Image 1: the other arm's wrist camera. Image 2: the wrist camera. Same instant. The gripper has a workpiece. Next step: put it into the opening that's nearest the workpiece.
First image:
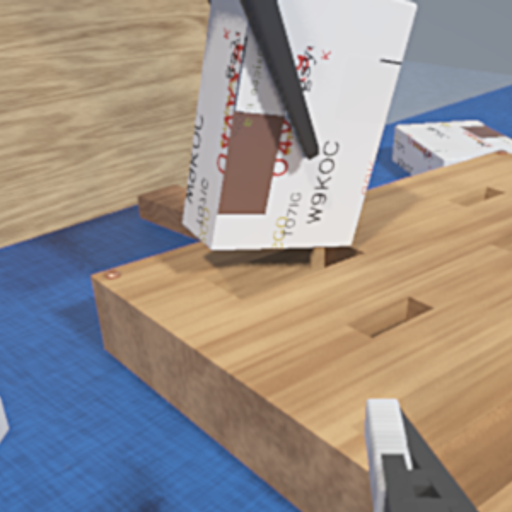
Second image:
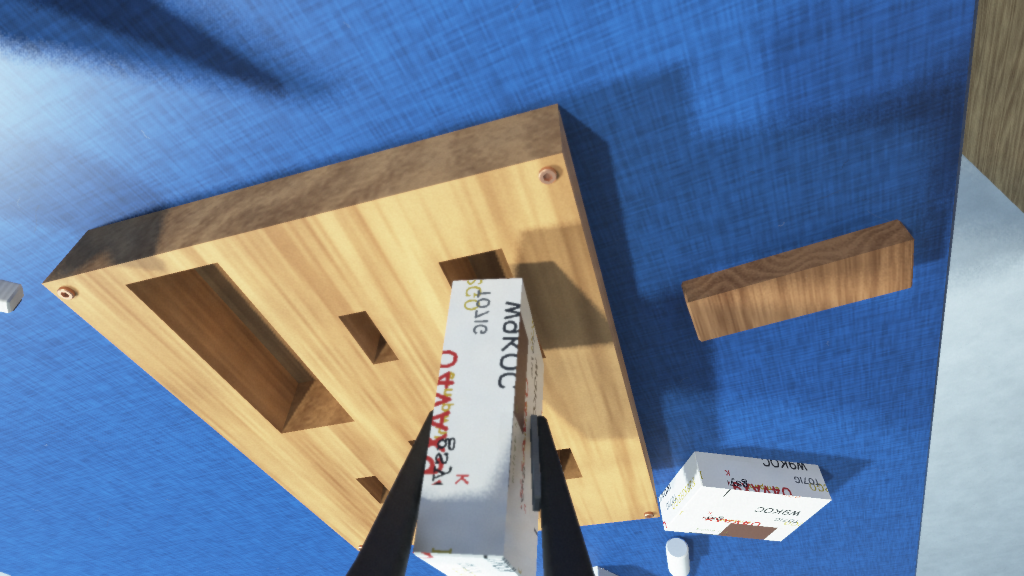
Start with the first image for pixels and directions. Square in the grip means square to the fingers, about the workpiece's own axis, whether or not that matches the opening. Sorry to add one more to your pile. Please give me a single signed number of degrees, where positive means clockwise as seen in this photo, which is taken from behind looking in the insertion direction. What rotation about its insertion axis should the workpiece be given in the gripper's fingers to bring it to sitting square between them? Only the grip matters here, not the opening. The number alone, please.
12
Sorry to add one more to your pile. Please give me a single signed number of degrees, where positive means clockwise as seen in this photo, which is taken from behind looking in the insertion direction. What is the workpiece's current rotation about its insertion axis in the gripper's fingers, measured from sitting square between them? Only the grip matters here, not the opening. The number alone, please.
-12
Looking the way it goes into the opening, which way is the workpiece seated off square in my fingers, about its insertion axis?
Counterclockwise
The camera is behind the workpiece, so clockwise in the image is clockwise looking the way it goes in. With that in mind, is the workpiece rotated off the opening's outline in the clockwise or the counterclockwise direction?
It's rotated off in the clockwise direction.
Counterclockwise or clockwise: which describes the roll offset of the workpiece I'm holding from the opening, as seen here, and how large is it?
Clockwise, 8°.
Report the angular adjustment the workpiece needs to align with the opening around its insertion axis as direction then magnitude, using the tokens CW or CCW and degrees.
CCW 8
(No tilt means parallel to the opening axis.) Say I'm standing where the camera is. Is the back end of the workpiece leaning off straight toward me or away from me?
Away
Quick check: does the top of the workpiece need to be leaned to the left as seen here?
Yes.
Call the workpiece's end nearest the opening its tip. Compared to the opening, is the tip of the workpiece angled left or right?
Left.
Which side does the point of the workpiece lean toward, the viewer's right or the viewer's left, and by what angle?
The viewer's left, 12°
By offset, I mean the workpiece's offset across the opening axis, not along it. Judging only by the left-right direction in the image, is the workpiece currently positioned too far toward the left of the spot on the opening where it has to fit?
Yes
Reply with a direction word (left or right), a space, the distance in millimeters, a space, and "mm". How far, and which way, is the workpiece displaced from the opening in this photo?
left 6 mm
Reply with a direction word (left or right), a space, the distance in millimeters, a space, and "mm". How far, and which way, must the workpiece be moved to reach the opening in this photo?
right 6 mm
